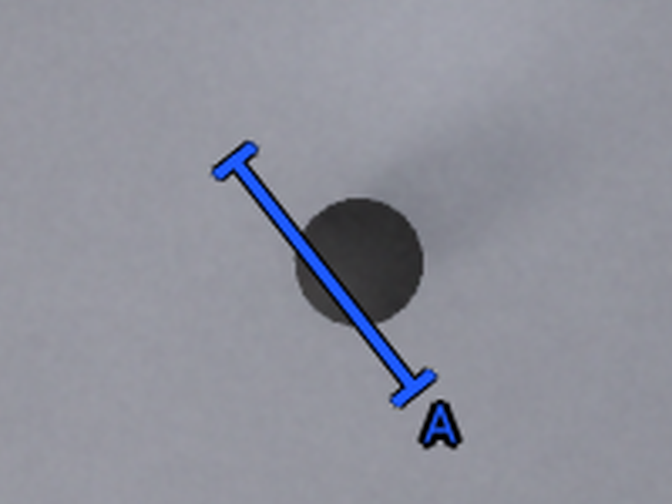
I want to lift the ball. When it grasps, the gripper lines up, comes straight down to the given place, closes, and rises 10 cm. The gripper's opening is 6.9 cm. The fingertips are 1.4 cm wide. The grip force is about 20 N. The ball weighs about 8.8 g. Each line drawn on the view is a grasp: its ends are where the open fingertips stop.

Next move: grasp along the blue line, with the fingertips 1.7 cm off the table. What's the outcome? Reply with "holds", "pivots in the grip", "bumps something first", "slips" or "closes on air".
holds
